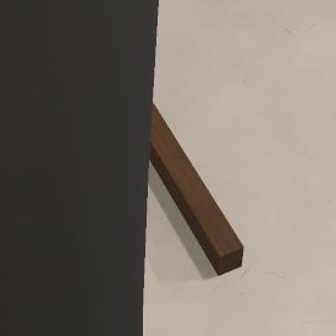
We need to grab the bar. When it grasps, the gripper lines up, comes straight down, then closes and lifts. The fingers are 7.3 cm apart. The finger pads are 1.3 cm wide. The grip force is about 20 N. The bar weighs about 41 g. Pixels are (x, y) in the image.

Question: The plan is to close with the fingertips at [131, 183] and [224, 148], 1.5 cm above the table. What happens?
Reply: It's held firmly, and lifts cleanly.
